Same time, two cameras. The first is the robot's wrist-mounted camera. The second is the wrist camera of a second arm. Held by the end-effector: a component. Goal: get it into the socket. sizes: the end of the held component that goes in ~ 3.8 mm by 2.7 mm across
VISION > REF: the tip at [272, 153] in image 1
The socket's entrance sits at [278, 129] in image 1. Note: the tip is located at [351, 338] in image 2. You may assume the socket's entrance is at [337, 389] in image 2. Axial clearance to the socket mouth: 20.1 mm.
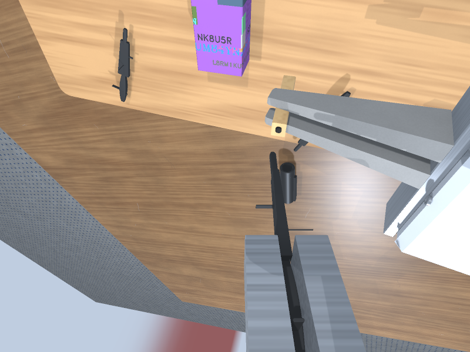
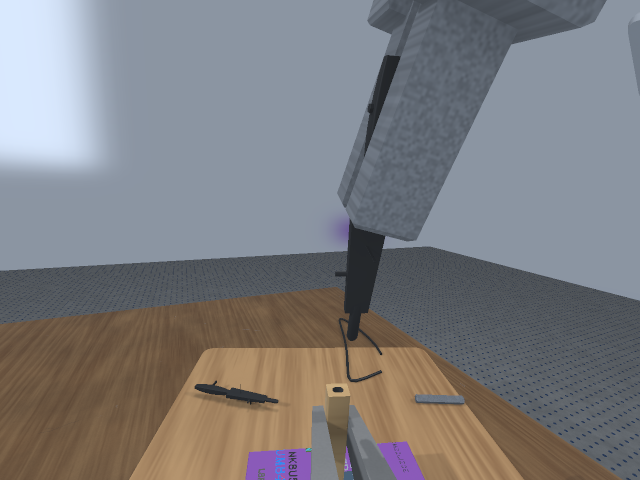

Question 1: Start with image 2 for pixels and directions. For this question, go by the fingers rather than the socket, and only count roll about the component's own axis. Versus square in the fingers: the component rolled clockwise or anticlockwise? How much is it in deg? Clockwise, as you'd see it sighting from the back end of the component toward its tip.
Unclear from this view: somewhere between 18.0° clockwise and 11.0° anticlockwise. A closer look or another angle would help.

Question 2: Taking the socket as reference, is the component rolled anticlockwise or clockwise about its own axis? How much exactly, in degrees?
Can't tell exactly from this view: probably between 16.0° clockwise and 14.0° anticlockwise. A closer look or another angle would help.

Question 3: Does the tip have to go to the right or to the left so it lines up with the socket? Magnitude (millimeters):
Left, 3.5 mm

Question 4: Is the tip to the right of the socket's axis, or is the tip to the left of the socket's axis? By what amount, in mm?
Right, 3.5 mm

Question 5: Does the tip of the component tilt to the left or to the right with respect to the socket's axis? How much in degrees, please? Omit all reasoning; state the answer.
Left, 2.7°

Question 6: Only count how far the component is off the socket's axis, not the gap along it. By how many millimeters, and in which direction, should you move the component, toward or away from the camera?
1.0 mm toward the camera

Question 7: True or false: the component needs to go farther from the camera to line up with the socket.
False

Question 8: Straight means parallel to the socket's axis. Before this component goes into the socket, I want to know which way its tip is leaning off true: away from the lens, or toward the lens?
Away from the lens

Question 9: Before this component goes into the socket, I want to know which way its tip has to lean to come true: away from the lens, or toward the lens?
Toward the lens
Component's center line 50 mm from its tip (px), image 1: [284, 265]
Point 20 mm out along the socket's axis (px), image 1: [272, 159]
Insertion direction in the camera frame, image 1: [0.23, -0.74, 0.63]
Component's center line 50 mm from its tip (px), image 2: [371, 201]
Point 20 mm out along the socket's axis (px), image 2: [341, 339]
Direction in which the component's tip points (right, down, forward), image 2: [-0.07, 0.90, 0.43]
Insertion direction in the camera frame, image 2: [-0.05, 0.98, 0.21]
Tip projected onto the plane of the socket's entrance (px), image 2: [347, 389]
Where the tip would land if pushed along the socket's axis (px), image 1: [278, 123]

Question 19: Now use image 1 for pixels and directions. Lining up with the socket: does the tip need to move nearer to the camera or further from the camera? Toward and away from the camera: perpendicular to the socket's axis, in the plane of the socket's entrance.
Further

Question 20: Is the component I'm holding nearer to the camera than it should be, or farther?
It's nearer than it should be.

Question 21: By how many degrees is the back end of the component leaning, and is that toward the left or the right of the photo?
13.3°, toward the right.

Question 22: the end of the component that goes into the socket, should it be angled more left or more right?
right
